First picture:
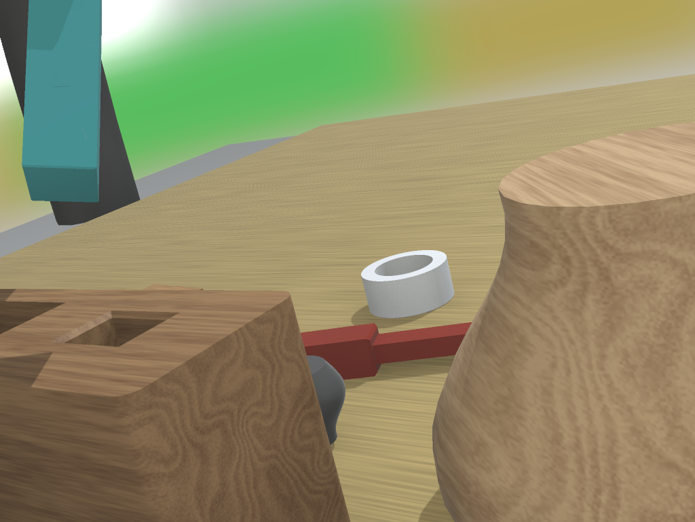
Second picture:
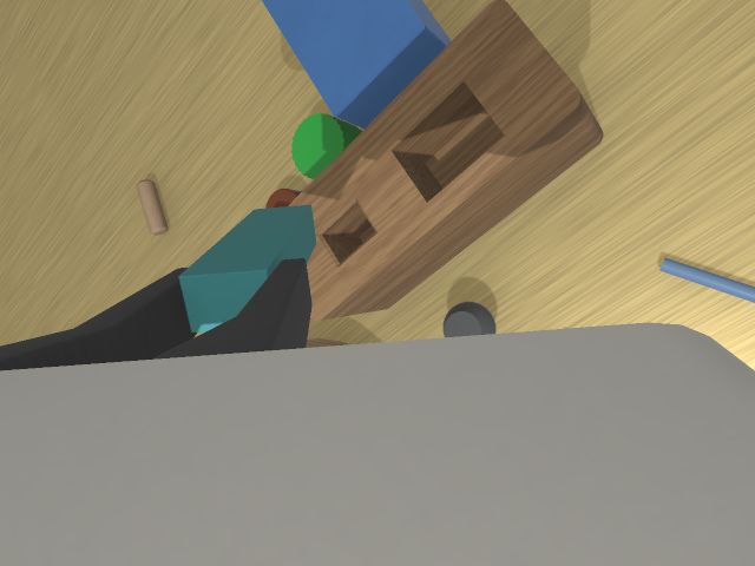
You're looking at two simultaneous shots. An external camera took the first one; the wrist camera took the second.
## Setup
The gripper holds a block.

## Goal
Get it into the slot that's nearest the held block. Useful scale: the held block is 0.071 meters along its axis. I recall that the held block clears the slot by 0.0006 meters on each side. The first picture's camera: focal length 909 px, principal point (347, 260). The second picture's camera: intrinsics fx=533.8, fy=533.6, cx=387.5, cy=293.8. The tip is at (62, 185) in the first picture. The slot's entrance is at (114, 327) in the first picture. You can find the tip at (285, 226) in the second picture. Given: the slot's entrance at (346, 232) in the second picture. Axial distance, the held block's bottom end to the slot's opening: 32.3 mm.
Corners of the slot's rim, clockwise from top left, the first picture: (57, 339), (110, 312), (171, 314), (119, 343)
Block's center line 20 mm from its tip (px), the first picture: (65, 94)
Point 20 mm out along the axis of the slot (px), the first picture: (85, 238)
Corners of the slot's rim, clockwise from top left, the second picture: (320, 234), (354, 201), (374, 231), (338, 263)
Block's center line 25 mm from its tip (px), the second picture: (271, 245)
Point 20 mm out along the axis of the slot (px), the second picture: (316, 230)
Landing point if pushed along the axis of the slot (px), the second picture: (338, 230)
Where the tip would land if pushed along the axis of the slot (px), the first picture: (110, 333)
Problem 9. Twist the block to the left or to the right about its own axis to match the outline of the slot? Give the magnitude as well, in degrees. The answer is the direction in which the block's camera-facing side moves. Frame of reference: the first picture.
36° right
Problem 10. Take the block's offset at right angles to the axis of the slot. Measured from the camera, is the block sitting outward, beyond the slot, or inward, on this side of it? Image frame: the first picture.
Inward
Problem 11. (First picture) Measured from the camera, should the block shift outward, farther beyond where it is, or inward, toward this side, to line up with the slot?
Outward
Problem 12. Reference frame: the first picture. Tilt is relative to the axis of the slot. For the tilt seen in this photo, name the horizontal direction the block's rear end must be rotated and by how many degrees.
Left, 18°
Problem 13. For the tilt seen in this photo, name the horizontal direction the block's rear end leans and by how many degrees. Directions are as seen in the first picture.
Right, 18°
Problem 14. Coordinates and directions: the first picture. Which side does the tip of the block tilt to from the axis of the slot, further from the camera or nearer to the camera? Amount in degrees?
28° nearer
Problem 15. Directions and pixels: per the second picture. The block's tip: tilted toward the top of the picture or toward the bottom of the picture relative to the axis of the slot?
Up
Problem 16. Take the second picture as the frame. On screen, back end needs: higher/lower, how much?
Higher, 15°
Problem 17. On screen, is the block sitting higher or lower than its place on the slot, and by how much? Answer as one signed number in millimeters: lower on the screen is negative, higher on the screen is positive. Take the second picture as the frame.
+0.7 mm
